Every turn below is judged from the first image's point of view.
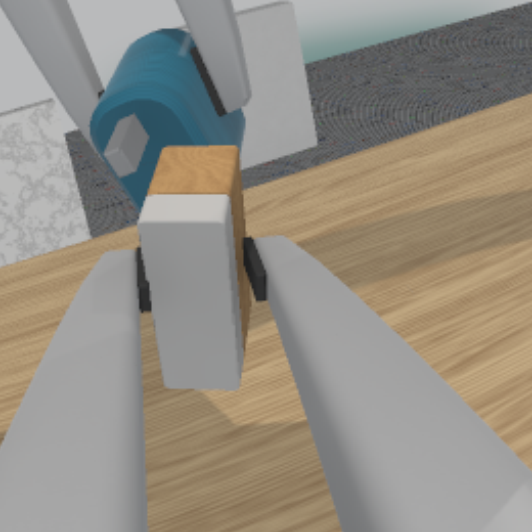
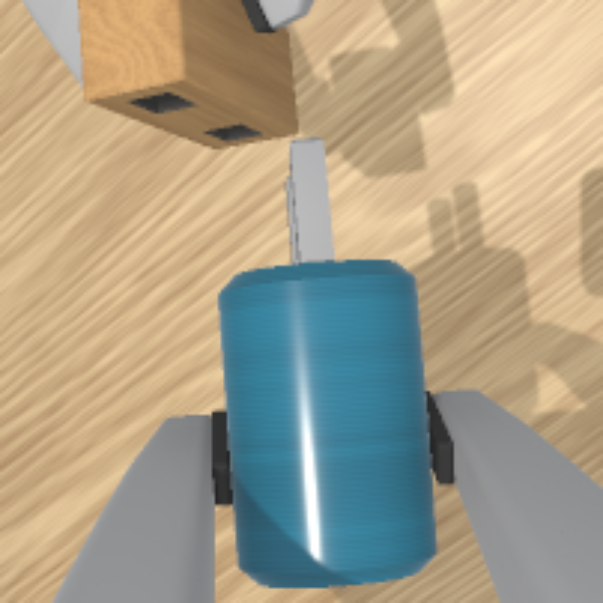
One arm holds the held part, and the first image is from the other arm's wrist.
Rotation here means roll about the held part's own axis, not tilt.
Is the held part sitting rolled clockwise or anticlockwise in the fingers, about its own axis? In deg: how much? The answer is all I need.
0.0°
